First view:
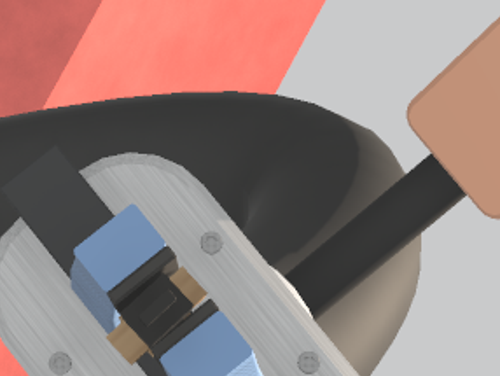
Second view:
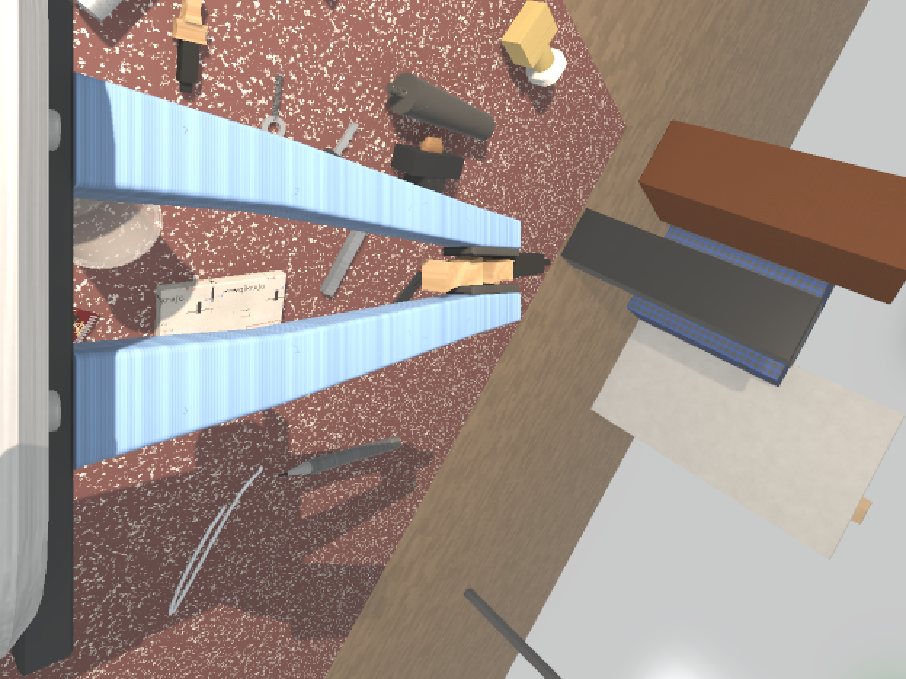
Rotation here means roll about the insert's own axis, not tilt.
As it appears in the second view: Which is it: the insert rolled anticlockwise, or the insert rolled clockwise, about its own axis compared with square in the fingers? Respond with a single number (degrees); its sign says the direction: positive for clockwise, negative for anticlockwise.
4
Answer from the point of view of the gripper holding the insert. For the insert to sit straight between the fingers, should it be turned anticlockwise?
Yes
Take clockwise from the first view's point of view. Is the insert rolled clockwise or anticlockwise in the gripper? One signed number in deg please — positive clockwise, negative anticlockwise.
-4
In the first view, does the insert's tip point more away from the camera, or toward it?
Toward
